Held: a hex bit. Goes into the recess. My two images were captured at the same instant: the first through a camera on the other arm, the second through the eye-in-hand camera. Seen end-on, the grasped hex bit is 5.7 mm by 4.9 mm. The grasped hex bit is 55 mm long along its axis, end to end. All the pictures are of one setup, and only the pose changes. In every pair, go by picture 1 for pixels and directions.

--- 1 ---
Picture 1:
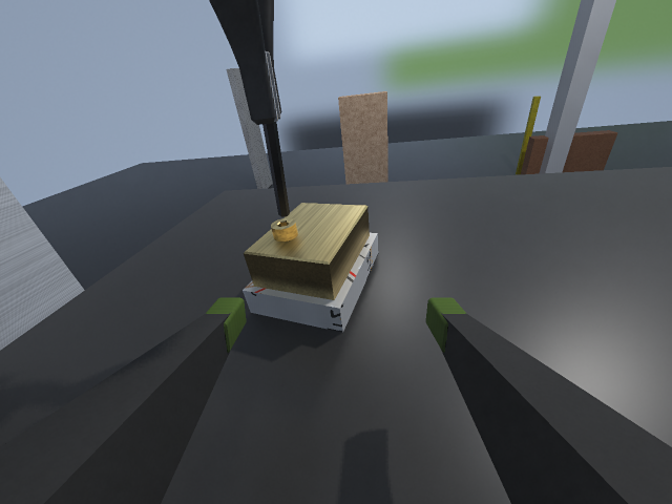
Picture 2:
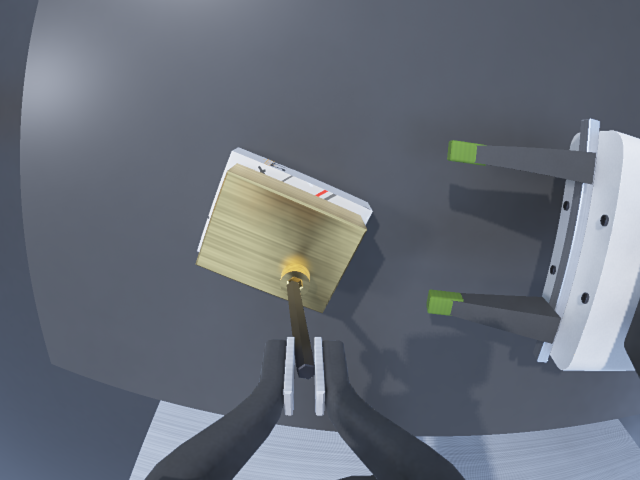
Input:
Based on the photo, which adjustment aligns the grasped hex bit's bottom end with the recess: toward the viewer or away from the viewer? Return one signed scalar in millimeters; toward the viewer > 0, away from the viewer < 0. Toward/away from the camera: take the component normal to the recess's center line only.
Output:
0.3
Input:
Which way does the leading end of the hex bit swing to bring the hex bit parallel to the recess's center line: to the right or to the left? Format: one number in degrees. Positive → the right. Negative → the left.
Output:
3
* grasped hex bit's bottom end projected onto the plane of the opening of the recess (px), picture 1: [286, 222]

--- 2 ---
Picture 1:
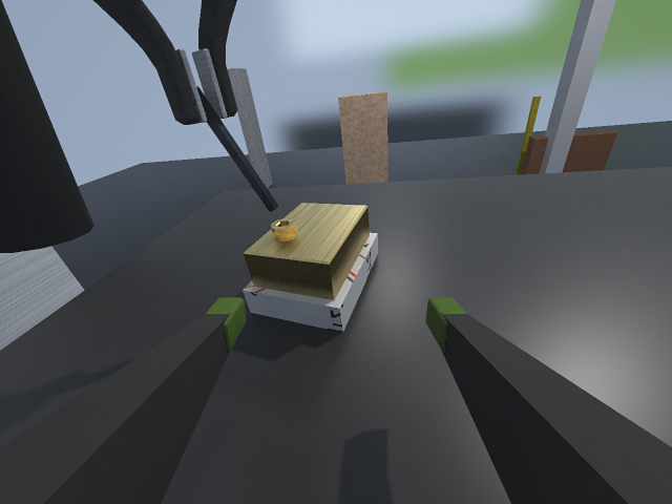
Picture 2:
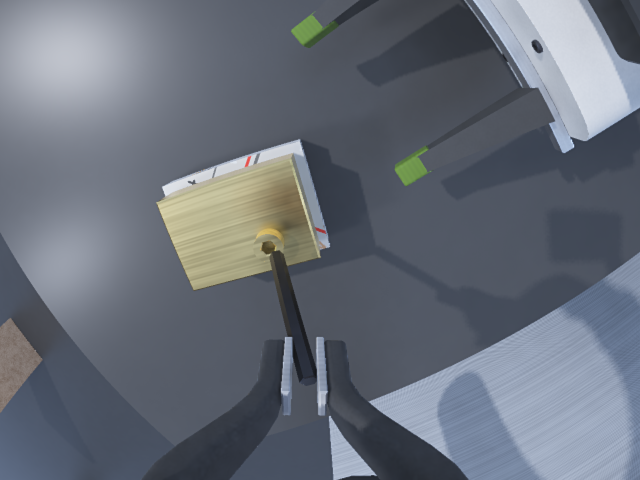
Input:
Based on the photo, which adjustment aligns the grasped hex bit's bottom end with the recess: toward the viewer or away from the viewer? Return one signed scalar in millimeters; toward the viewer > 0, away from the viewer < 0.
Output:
-3.5
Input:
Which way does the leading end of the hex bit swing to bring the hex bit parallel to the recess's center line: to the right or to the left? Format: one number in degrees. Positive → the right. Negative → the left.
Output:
-21
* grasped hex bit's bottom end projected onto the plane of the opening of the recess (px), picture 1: [278, 227]

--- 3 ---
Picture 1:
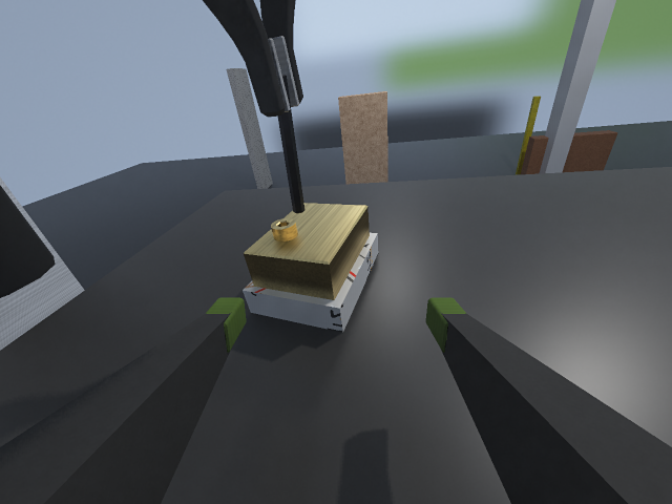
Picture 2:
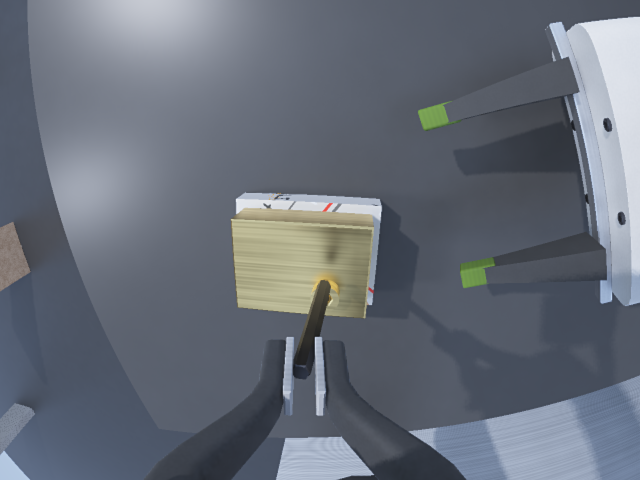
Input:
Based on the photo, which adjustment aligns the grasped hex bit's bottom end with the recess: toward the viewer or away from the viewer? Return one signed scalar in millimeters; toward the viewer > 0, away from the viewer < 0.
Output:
-6.0
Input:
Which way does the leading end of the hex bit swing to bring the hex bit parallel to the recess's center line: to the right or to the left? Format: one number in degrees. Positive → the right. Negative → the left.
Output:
2
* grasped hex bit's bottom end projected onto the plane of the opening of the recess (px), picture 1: [301, 225]

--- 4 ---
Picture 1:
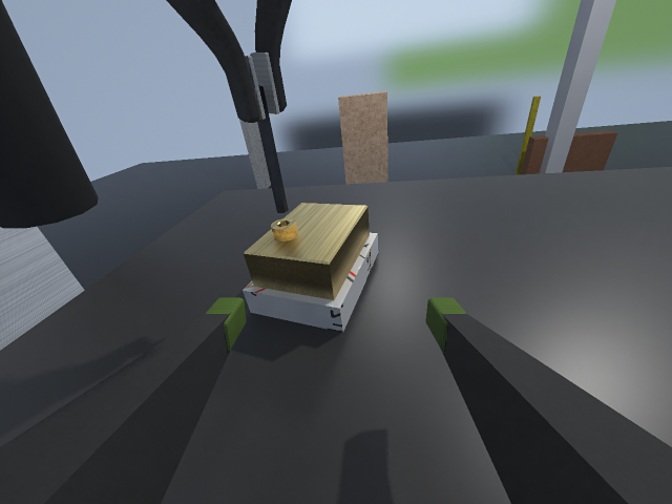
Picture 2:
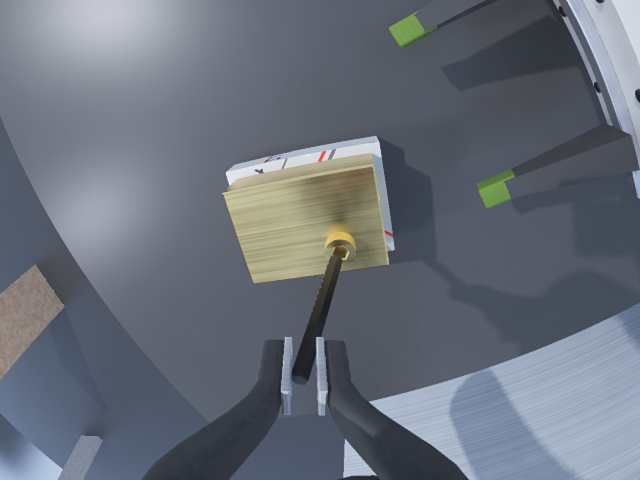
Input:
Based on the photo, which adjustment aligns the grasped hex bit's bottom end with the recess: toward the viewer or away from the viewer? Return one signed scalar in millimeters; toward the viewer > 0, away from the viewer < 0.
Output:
1.0
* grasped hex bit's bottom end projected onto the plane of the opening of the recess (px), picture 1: [285, 222]

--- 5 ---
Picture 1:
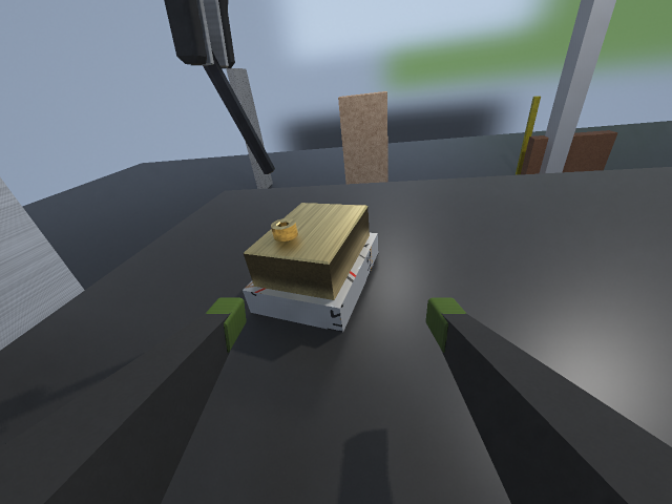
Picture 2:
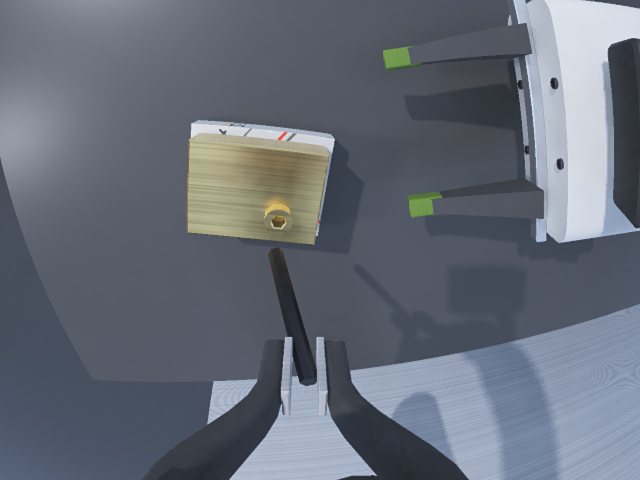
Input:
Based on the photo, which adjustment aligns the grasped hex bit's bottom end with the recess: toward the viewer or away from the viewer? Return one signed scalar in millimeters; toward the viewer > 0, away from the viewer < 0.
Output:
1.4
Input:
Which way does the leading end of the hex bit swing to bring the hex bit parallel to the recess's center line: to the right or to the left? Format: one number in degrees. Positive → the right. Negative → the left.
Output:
-16
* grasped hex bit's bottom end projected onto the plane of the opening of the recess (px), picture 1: [281, 222]

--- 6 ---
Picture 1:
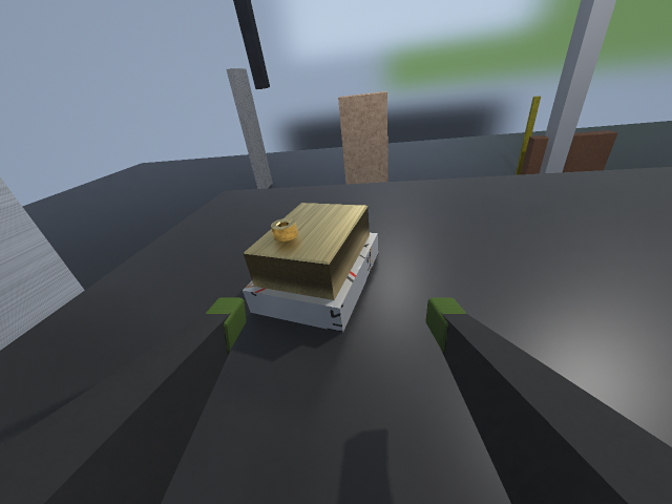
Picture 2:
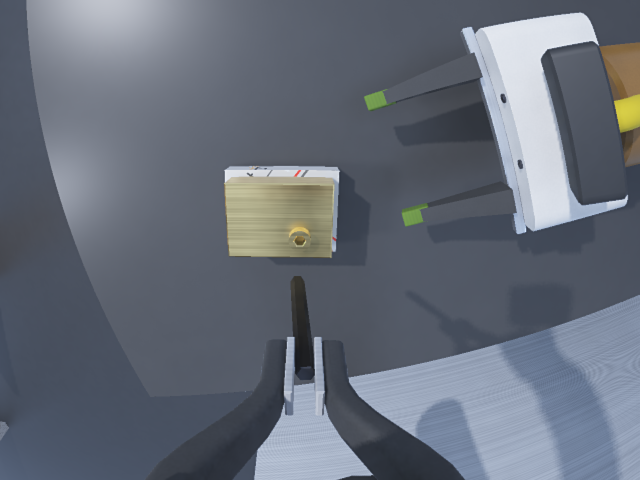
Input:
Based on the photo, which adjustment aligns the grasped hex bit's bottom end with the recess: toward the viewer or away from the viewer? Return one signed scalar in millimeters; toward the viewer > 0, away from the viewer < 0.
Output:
-3.1
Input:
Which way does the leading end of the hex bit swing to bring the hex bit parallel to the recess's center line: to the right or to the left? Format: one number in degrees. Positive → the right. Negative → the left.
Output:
-2
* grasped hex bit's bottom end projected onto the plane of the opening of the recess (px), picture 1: [291, 224]
